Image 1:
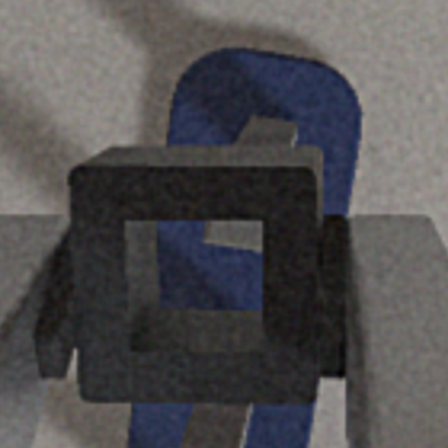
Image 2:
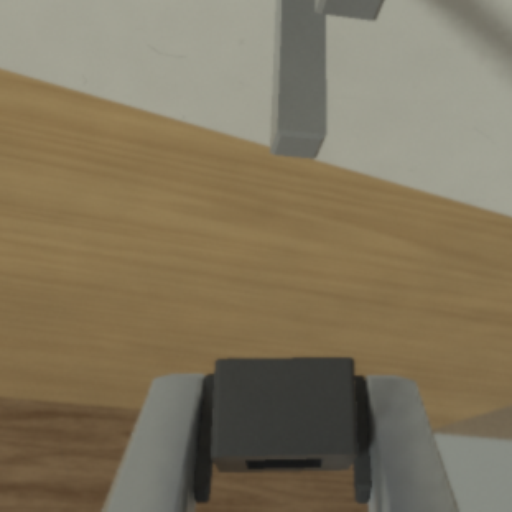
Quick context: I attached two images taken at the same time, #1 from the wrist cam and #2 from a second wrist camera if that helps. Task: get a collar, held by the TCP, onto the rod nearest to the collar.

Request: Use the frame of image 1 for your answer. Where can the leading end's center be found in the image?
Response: (216, 252)
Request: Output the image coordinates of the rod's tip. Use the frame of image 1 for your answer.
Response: (239, 217)
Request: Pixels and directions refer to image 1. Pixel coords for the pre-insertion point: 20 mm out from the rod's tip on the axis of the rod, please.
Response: (222, 259)
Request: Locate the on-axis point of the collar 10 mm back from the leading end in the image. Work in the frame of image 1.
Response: (199, 280)
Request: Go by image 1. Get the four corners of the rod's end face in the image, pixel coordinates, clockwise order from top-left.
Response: (216, 186), (271, 194), (263, 247), (208, 239)
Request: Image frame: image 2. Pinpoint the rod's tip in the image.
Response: (297, 147)
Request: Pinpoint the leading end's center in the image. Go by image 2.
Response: (284, 372)
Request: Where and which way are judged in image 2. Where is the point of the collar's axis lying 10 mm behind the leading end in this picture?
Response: (284, 446)
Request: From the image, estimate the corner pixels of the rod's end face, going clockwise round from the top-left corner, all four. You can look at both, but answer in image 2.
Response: (280, 135), (321, 139), (313, 158), (274, 154)
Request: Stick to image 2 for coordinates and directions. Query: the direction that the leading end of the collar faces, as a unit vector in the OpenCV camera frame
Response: [-0.02, -0.87, 0.49]
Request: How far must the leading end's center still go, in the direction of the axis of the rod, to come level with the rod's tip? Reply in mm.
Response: 34.8 mm
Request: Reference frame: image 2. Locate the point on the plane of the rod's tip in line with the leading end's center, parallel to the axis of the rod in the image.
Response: (289, 160)
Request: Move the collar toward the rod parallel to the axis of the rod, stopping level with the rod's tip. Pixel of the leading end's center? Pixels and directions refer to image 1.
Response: (249, 180)
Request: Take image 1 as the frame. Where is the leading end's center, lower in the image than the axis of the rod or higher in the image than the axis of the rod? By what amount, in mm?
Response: higher, 4.5 mm
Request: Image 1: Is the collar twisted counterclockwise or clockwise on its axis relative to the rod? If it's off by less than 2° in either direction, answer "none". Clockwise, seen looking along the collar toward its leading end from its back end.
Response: counterclockwise
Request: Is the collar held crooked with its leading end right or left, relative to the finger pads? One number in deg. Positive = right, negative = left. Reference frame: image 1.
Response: 1
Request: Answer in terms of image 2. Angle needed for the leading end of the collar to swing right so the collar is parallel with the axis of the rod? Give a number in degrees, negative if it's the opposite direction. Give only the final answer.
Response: 1
